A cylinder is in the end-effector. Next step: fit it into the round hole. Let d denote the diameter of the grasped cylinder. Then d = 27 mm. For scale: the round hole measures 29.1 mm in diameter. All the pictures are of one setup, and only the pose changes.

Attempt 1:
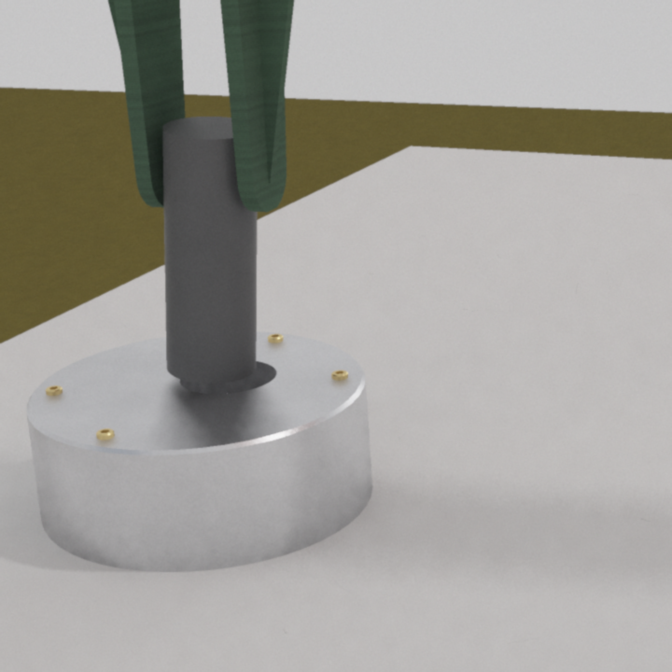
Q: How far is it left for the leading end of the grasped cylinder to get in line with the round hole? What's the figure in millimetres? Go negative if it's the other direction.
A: -4.8

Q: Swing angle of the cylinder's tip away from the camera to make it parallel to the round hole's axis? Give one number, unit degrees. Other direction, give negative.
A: -3

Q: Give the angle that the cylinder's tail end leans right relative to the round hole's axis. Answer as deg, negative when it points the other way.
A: 5

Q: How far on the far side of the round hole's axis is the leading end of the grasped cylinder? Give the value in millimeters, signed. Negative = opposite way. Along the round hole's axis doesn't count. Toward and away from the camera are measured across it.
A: 3.0

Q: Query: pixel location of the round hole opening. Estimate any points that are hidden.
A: (228, 376)

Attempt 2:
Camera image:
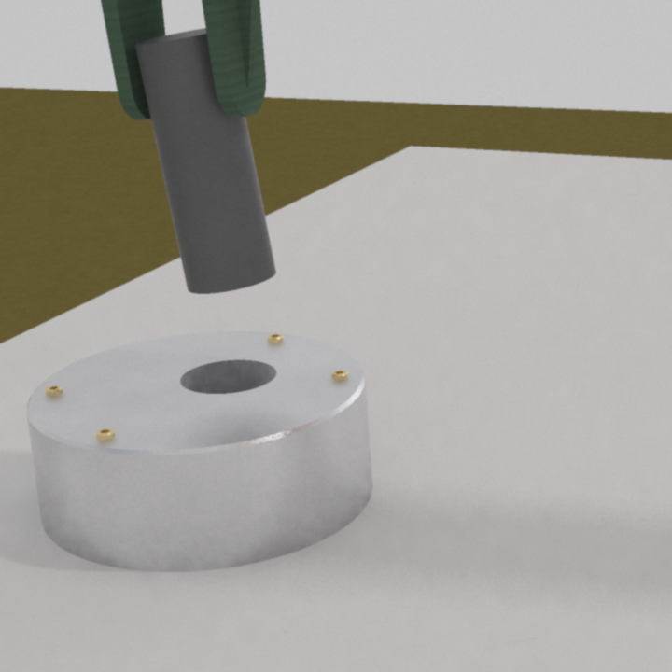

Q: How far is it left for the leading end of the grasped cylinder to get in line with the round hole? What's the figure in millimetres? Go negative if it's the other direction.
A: 3.7

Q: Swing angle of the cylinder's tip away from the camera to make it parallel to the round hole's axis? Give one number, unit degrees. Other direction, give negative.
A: 4

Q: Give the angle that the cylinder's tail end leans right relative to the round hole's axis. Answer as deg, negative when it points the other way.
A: -6

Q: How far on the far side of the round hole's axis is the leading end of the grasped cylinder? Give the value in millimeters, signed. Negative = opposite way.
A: 6.4

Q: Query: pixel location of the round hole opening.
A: (228, 376)

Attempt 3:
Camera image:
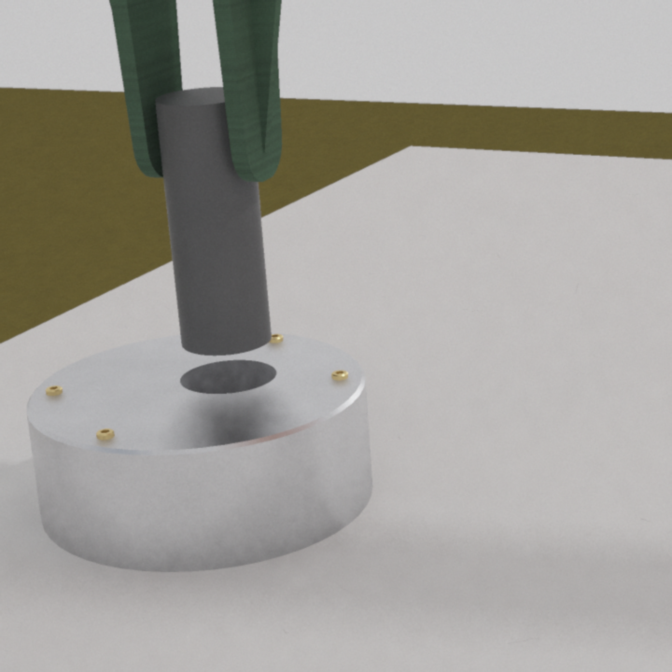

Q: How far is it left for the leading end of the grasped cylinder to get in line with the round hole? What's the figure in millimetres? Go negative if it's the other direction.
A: 0.5

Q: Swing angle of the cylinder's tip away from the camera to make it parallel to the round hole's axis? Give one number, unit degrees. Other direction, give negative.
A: 0

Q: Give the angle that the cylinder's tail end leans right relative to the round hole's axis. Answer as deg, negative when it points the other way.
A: 0

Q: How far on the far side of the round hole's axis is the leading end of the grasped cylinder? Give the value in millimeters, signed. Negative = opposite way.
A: 0.2

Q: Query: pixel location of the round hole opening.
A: (228, 376)

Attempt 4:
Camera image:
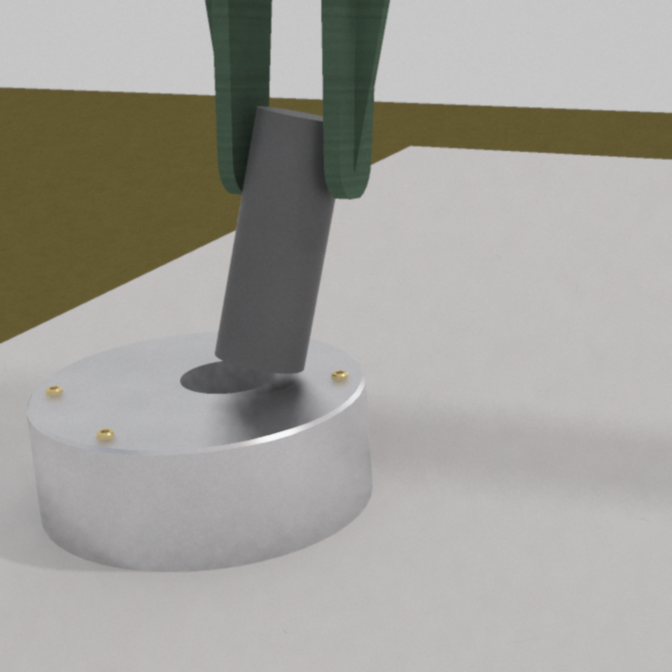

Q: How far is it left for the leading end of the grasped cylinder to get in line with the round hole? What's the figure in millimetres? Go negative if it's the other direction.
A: 9.6

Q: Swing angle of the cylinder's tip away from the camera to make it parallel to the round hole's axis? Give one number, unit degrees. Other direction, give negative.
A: 7

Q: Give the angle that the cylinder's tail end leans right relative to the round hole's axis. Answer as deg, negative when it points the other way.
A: 15

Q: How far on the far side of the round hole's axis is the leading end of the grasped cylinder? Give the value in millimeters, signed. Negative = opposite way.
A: -5.8

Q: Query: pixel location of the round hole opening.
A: (228, 376)

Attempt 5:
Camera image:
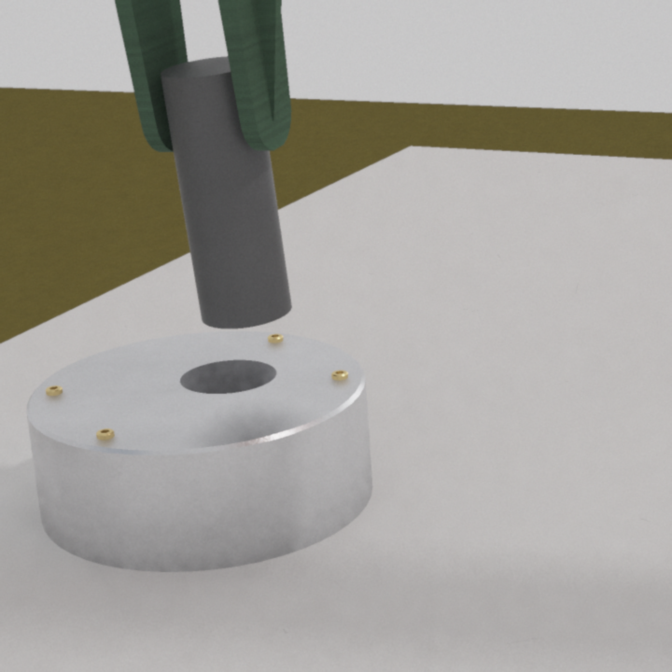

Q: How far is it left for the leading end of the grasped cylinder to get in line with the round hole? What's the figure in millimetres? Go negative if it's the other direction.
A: 7.2

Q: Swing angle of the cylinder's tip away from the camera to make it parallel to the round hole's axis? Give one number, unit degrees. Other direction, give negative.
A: -1

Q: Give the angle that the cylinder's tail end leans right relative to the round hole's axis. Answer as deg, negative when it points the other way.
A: -4

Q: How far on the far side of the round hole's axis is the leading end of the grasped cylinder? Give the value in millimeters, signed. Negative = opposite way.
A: -2.2

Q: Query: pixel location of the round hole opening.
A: (228, 376)

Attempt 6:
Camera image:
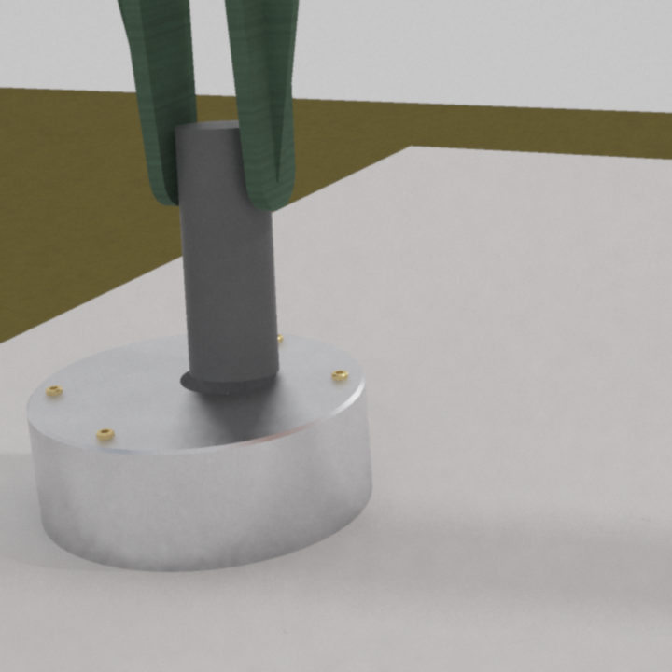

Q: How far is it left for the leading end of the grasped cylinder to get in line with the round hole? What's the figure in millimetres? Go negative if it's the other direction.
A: 2.0

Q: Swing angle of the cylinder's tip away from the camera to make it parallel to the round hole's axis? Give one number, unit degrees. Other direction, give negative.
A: 6

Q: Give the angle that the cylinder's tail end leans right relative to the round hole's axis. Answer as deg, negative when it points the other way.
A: 2

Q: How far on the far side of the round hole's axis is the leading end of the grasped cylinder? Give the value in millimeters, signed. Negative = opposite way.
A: -0.5

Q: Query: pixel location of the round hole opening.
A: (228, 376)

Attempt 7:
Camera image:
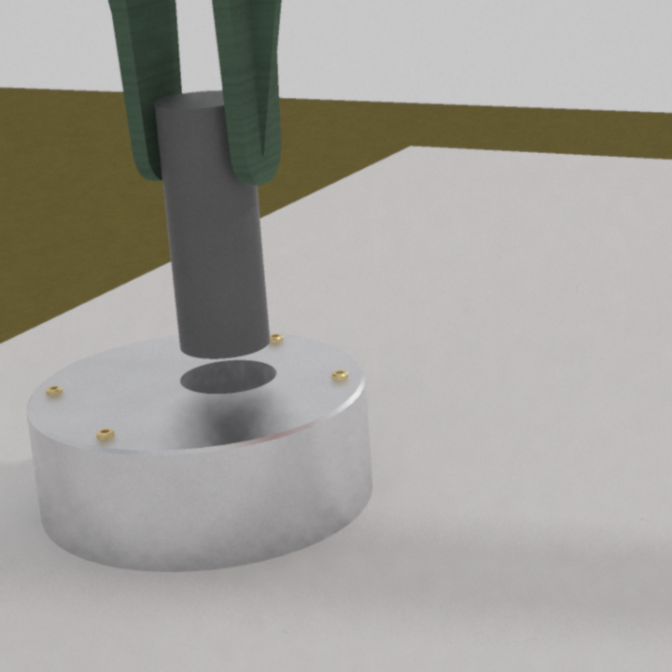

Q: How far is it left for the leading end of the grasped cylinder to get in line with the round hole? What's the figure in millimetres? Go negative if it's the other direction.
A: 0.0

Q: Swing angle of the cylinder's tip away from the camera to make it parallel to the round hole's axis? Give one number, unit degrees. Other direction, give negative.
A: 0

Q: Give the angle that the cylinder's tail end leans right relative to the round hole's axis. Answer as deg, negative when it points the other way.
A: 0

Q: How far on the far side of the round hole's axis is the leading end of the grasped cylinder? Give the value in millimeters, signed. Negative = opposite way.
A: 0.0

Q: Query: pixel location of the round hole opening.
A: (228, 376)

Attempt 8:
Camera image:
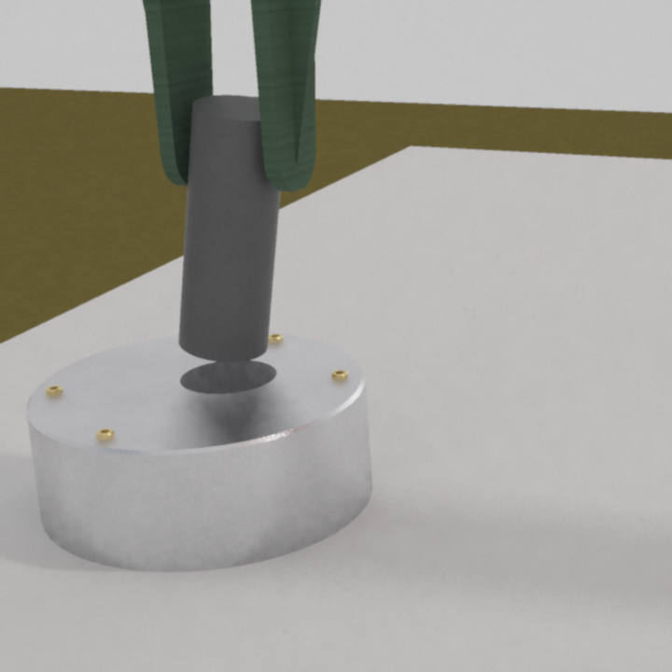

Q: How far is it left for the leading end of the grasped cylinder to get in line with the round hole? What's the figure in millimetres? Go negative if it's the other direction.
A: -0.6

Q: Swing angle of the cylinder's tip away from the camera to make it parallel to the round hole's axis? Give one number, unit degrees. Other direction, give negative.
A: -5

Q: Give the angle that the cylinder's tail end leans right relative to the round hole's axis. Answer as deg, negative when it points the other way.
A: 9

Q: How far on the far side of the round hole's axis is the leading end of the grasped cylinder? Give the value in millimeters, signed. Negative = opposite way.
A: 6.3

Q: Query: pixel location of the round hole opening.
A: (228, 376)
